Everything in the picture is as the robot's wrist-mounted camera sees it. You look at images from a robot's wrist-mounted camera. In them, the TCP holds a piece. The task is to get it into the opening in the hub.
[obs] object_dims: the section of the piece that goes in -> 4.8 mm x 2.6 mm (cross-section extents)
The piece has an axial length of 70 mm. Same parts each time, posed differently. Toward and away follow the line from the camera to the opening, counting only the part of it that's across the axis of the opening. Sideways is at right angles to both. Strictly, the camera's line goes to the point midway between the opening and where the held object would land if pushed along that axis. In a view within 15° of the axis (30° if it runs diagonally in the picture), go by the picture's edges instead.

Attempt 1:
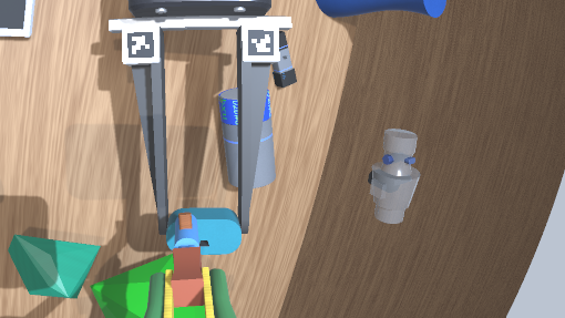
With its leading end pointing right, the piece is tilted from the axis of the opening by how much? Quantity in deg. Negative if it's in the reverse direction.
-2

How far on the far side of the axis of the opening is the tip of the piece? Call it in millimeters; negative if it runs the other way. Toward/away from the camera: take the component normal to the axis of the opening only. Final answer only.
-18

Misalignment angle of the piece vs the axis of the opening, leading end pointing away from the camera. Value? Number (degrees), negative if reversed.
+1
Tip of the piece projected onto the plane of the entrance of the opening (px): [186, 208]

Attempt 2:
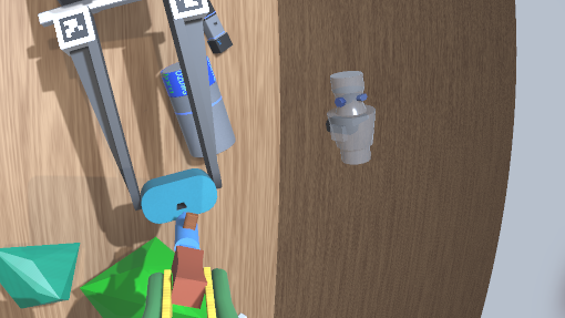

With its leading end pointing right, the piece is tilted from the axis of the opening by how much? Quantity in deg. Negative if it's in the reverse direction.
+7

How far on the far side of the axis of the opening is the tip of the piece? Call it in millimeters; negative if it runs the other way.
+1
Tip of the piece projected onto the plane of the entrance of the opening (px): [183, 207]

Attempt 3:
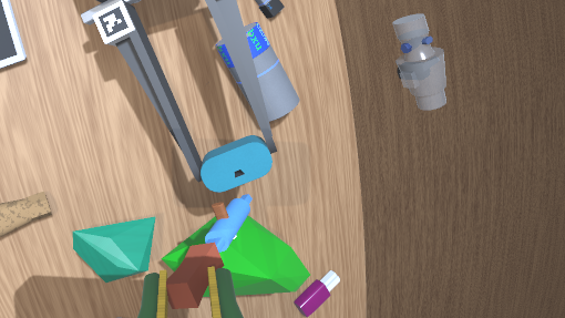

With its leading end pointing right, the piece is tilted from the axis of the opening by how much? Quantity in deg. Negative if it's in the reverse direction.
+20

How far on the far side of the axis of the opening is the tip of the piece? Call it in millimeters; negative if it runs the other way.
+2

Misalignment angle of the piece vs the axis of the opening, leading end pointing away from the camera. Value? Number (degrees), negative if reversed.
-5
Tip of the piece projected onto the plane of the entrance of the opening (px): [244, 175]

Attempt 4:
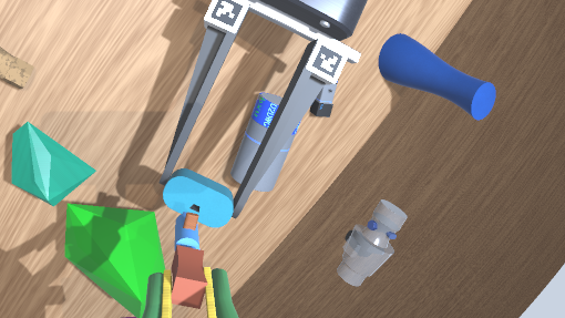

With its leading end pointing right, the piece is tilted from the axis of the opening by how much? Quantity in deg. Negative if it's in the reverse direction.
-6

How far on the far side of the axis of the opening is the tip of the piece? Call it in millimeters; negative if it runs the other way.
-3
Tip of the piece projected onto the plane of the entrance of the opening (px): [190, 200]

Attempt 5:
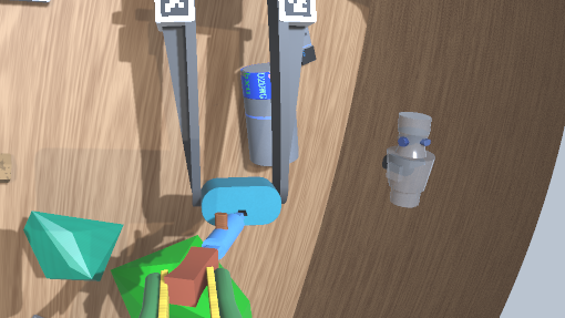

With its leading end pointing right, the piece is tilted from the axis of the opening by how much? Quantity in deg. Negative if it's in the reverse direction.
+21

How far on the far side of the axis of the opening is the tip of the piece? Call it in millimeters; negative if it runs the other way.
-1

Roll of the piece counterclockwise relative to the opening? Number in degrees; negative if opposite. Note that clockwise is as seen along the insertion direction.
+2
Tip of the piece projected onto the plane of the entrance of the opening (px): [238, 212]

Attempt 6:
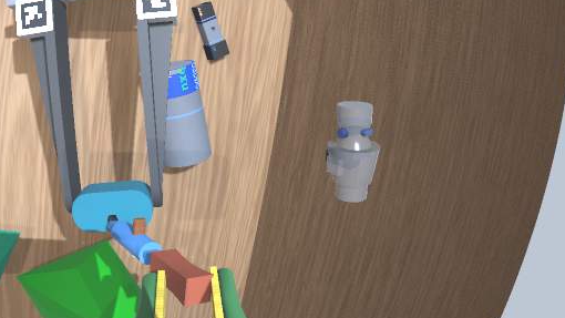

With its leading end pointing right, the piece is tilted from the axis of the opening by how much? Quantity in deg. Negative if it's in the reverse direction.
-27

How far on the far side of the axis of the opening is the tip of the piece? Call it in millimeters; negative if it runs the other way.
+1

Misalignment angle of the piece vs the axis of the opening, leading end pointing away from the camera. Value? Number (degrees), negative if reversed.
+14

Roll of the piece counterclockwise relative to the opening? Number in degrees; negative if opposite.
-11
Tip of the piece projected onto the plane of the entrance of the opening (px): [113, 220]
